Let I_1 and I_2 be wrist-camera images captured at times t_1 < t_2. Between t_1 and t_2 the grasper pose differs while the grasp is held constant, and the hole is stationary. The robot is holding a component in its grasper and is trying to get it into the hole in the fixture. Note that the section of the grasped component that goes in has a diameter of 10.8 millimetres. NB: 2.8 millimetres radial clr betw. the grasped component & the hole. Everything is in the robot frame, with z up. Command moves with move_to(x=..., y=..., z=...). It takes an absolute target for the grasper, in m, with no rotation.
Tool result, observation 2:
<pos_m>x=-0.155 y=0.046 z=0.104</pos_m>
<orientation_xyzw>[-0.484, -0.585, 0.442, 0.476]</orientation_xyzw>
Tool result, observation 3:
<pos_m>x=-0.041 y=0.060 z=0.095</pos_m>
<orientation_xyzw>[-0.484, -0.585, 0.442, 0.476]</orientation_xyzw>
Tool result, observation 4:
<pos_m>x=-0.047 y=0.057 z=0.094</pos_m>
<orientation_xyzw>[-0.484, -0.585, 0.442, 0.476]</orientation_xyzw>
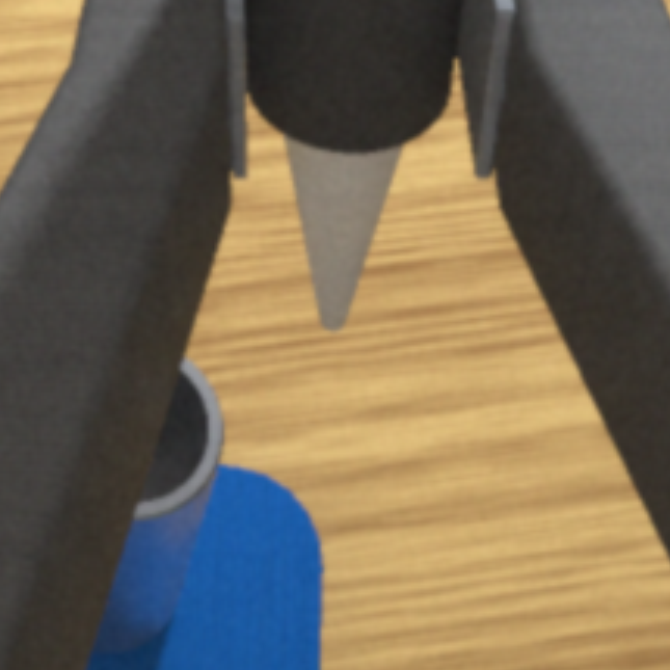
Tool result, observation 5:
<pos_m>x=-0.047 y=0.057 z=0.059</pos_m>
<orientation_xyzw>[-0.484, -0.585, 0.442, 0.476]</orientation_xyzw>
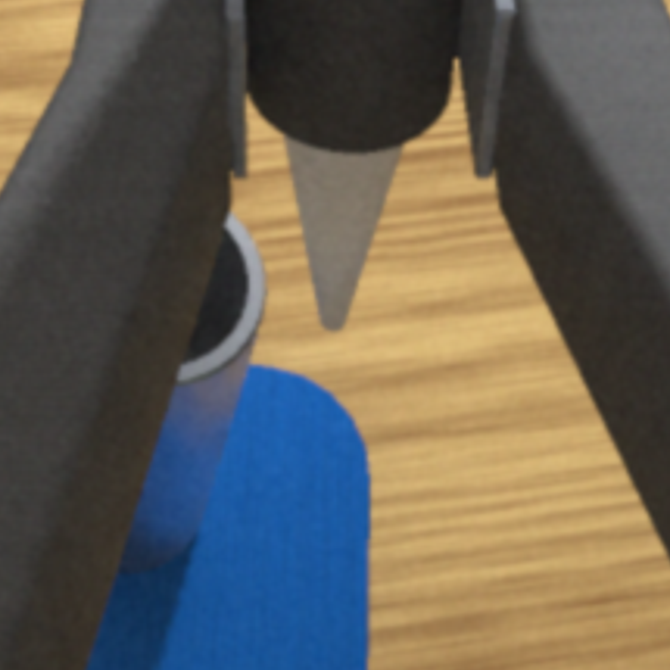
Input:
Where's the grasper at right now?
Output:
x=-0.047 y=0.057 z=0.059
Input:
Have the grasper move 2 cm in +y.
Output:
move_to(x=-0.047, y=0.077, z=0.059)
